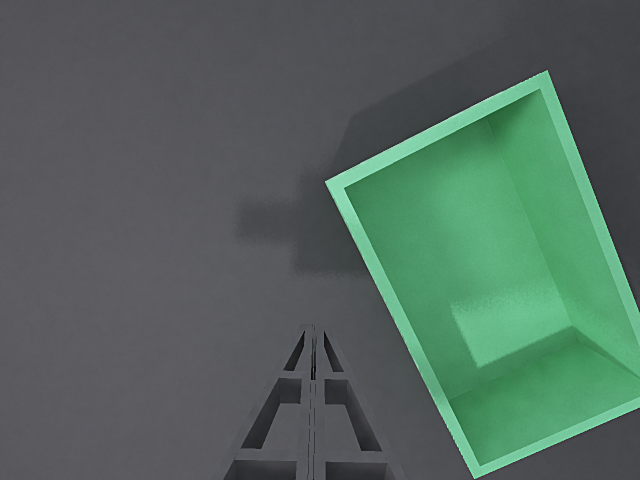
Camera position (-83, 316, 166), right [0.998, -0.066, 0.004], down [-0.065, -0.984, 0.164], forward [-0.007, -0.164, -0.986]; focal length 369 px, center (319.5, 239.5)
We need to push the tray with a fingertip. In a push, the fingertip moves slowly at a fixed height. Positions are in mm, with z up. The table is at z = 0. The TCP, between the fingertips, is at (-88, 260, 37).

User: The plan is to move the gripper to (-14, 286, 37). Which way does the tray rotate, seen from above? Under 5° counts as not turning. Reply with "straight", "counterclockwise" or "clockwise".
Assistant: clockwise
